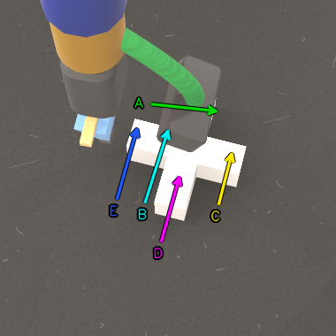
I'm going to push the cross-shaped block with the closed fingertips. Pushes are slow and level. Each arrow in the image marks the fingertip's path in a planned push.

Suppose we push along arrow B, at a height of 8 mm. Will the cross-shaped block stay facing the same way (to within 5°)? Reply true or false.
false
